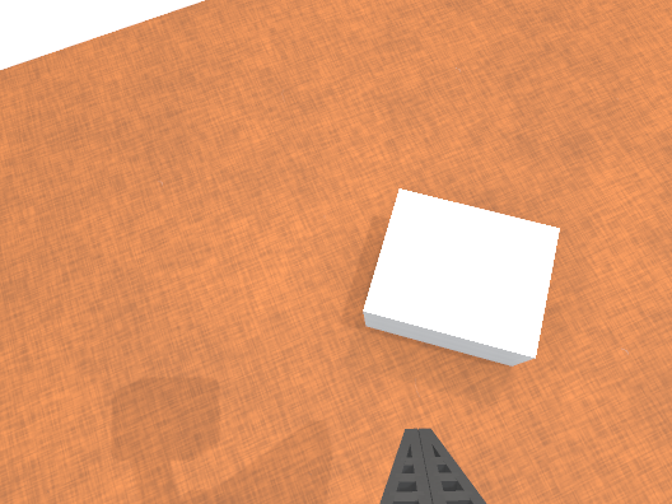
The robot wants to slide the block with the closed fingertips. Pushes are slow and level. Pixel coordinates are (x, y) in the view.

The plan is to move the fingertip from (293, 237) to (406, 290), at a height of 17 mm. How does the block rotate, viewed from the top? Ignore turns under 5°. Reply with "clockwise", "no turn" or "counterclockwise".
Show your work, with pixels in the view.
In the view, it goes mostly right.
The center of mass is at (457, 280).
The push's line passes below the center of mass.
Pushing right, below the center of mass, turns it counterclockwise.
Answer: counterclockwise
